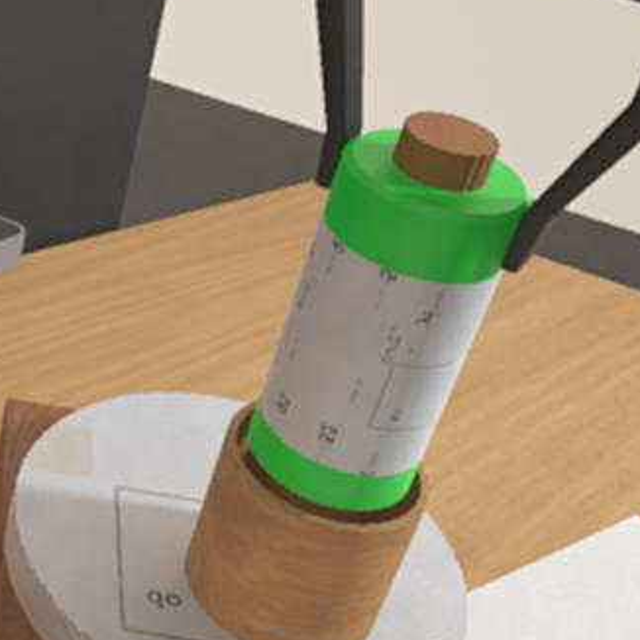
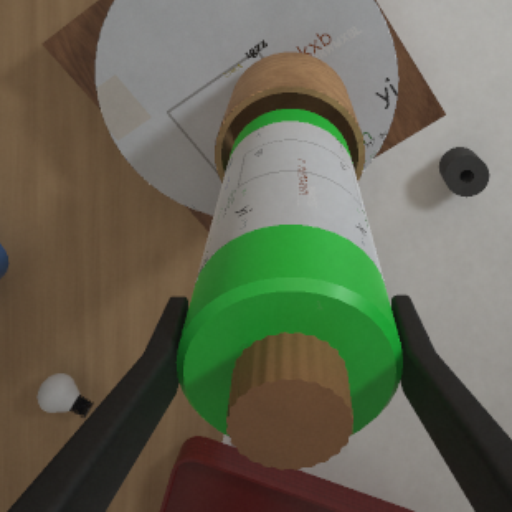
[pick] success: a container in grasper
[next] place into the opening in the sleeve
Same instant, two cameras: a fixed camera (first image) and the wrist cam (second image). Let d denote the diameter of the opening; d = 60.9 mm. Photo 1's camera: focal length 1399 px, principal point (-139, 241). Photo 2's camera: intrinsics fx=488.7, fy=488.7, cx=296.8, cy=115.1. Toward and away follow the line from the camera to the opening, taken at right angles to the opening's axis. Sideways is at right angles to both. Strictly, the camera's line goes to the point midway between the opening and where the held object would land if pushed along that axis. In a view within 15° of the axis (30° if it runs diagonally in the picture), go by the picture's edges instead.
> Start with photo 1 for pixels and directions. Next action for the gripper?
It's lined up and straight, so push it straight in.
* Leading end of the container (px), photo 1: (326, 458)
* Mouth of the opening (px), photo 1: (327, 459)
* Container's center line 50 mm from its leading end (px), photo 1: (373, 337)
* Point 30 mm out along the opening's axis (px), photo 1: (354, 389)
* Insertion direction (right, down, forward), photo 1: [-0.11, 0.83, 0.54]
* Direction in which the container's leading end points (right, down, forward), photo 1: [-0.11, 0.84, 0.54]
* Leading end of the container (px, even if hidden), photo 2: (290, 163)
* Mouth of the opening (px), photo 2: (290, 157)
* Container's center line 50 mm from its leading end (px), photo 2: (290, 227)
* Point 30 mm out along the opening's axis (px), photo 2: (289, 191)
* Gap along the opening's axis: 1.7 mm
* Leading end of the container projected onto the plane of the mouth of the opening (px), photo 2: (290, 161)
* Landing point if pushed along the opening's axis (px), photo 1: (325, 462)
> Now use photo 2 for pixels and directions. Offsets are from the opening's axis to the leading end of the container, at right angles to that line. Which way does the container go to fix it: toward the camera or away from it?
Toward the camera, 2.0 mm.
